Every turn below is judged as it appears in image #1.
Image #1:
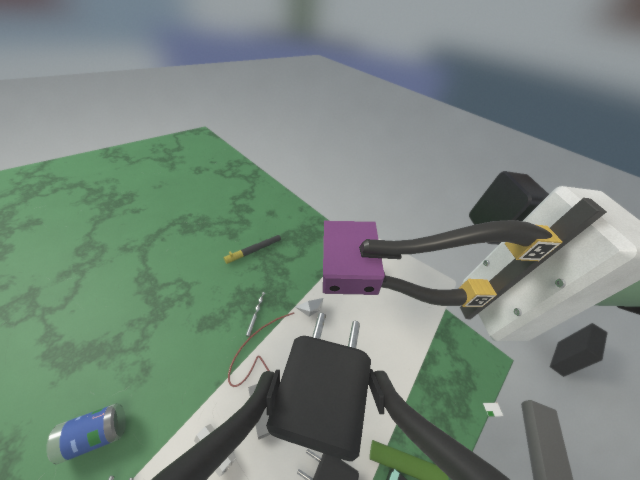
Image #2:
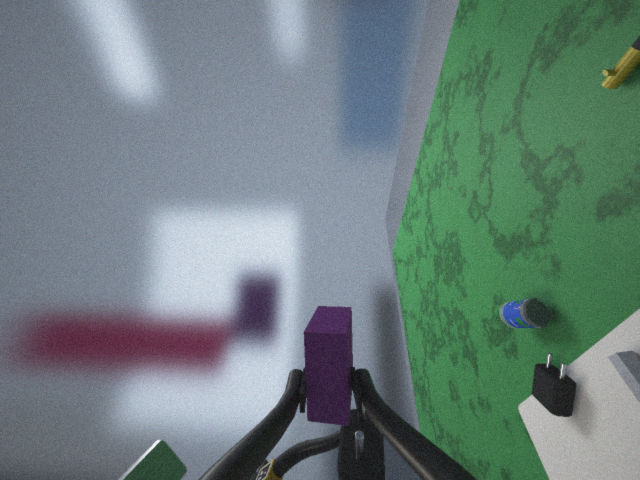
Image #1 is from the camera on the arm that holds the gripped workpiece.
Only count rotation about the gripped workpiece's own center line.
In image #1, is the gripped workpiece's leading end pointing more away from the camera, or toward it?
away
